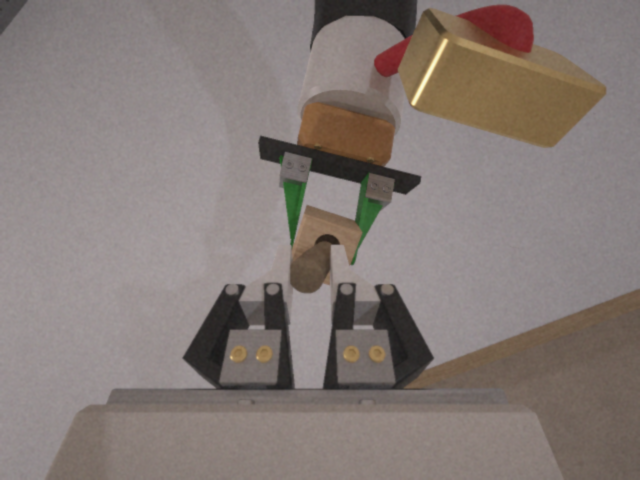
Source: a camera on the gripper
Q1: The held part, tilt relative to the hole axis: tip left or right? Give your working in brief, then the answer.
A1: Tip at (325, 251)
30 mm back along its center line: (309, 270)
If it were straight, that would be at (326, 271)
The difference has a component of 16.9 px left
At about 2.34 px/mm, that's 16.9 / 2.34 = 7.2 mm
Its rear end leans asin(7.2 / 30) = 14° that way, so its tip points right
So: Right
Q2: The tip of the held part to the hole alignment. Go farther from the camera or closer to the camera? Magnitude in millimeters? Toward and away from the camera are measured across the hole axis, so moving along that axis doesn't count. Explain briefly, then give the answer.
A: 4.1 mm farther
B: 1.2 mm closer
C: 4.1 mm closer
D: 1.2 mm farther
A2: Tip at (325, 251), hole at (327, 246)
Gap along the axis ≈ 12.4 mm
Pushed straight in, it lands at (324, 245)
Its miss has a component of 2.0 px closer to the camera
Scale that way ≈ 1.69 px/mm
Offset = 2.0 / 1.69 = 1.2 mm
So: D
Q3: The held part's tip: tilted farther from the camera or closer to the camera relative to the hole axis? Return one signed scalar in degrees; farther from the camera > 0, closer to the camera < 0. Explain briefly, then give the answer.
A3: Tip at (325, 251)
30 mm back along its center line: (309, 270)
If it were straight, that would be at (326, 271)
The difference has a component of 1.5 px closer to the camera
At about 2.21 px/mm, that's 1.5 / 2.21 = 0.7 mm
Its rear end leans asin(0.7 / 30) = 1° that way, so its tip points farther from the camera
So: 1
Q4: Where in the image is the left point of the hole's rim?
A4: (314, 247)
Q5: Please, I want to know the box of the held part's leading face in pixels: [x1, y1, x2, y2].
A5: [315, 241, 335, 261]
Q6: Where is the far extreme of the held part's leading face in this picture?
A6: (325, 261)
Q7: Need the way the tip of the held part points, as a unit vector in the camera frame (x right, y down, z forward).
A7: [0.24, -0.23, 0.94]
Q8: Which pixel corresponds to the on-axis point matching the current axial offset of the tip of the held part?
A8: (327, 253)
